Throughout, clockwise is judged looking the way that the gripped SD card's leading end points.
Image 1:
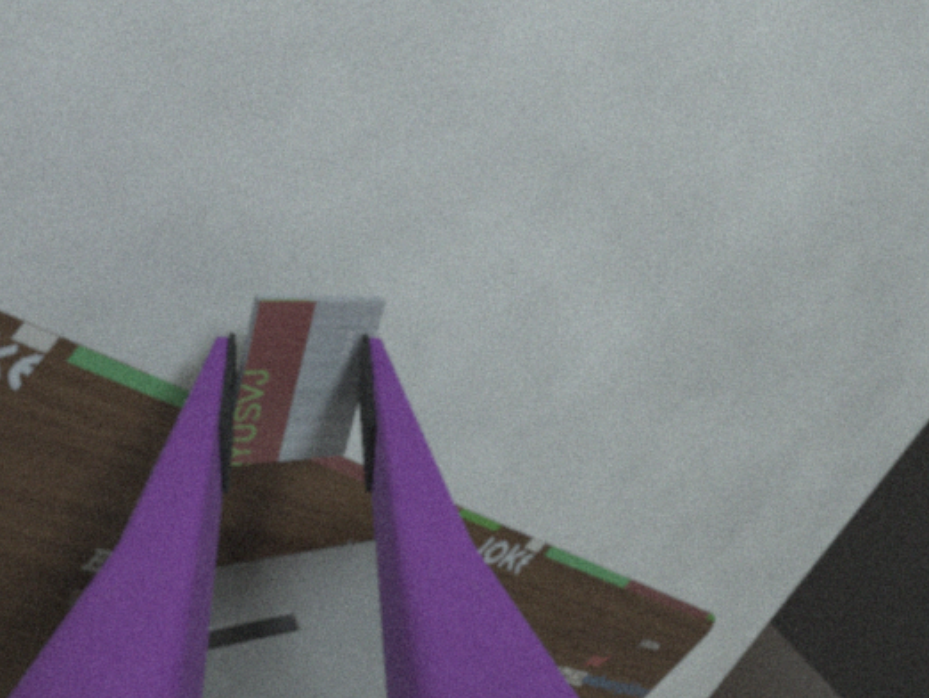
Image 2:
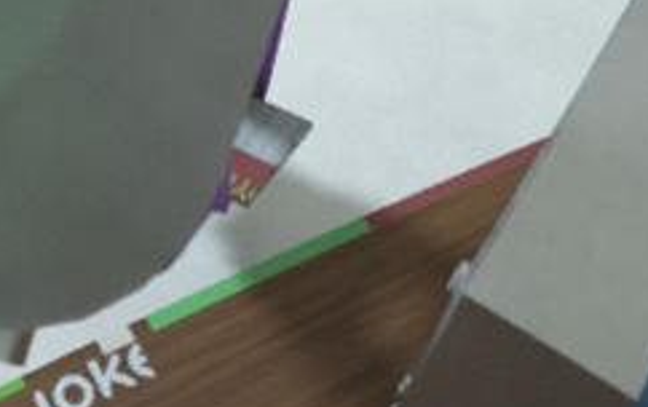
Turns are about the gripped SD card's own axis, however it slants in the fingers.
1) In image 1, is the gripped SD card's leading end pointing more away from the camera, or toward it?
away

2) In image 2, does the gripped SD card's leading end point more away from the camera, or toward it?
toward

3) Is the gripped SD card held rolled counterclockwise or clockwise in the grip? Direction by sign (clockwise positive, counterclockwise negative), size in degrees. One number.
-24

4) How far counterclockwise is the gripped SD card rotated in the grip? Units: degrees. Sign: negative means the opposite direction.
24
